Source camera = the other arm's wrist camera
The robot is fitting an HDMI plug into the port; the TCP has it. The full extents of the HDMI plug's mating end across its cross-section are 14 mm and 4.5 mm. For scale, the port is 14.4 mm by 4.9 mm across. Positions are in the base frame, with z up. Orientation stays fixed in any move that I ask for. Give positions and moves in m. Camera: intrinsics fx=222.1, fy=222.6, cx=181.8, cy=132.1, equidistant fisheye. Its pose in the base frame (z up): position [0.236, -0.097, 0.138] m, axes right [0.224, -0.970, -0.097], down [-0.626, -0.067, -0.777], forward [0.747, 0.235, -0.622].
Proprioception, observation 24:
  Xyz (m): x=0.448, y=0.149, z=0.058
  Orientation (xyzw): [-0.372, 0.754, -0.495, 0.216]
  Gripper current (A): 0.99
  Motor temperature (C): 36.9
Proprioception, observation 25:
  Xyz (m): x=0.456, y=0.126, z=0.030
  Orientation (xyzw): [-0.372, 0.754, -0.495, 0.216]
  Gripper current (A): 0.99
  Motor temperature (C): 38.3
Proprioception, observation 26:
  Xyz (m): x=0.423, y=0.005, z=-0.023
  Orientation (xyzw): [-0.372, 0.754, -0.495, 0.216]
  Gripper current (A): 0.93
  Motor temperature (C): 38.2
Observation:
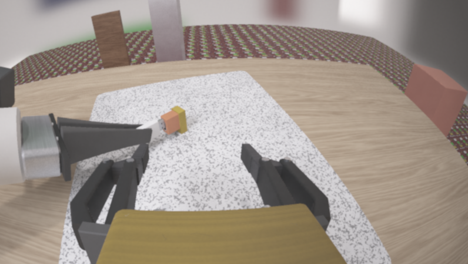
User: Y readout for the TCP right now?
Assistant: 0.005
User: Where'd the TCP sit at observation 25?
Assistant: x=0.456, y=0.126, z=0.030
